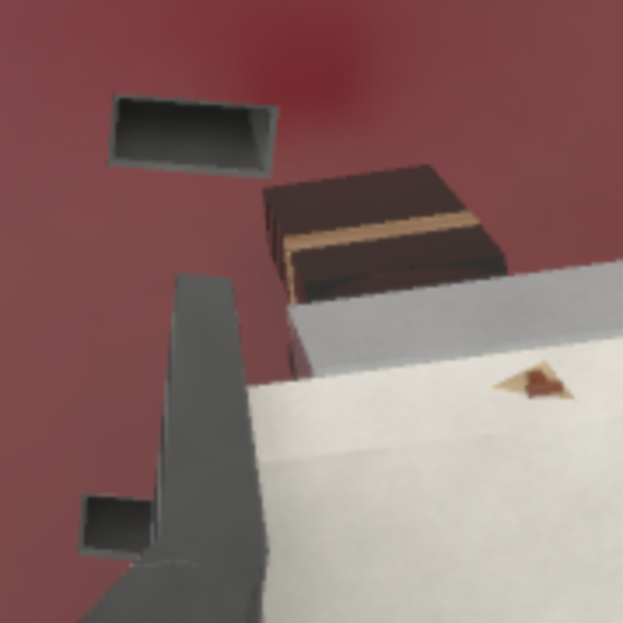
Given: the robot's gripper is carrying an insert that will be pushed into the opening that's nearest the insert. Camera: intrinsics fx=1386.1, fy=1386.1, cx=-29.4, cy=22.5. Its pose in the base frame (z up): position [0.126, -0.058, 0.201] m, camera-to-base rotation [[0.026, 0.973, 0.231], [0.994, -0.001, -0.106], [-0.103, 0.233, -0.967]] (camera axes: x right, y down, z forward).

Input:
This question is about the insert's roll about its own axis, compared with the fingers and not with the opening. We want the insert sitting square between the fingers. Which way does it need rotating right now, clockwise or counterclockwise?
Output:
It needs rotating clockwise, by 13°.
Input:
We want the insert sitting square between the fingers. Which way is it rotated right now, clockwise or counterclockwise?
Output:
Right now it's rotated counterclockwise, by 13°.
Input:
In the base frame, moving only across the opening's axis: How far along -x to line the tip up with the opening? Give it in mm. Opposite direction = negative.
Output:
+1.9
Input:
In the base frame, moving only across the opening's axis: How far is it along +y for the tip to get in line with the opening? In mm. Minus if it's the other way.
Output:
-16.0
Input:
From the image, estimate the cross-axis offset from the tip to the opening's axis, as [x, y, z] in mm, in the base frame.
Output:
[-1.9, -16.0, 0.0]
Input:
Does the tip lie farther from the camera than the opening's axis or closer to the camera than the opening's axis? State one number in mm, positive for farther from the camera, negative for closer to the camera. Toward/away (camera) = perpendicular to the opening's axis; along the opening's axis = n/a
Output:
+6.6
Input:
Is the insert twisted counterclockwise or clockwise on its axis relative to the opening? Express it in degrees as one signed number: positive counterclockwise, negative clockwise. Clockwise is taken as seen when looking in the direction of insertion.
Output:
+13
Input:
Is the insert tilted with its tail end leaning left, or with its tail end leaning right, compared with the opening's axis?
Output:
right
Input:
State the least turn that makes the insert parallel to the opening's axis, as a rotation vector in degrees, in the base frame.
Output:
[3, 0, 0]
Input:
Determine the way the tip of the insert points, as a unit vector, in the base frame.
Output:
[0.00, -0.06, -1.00]
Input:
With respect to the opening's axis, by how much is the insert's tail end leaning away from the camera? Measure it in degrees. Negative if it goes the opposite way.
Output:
+1
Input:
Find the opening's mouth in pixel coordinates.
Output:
(191, 136)
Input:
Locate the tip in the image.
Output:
(347, 206)
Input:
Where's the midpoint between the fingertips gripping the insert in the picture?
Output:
(497, 427)
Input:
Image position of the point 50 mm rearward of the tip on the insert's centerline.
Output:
(495, 449)
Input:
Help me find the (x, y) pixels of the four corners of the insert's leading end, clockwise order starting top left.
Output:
(264, 187), (424, 164), (430, 225), (272, 247)
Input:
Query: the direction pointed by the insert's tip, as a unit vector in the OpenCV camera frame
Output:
[0.04, -0.24, 0.97]
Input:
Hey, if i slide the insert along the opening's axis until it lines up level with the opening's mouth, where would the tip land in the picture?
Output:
(323, 152)
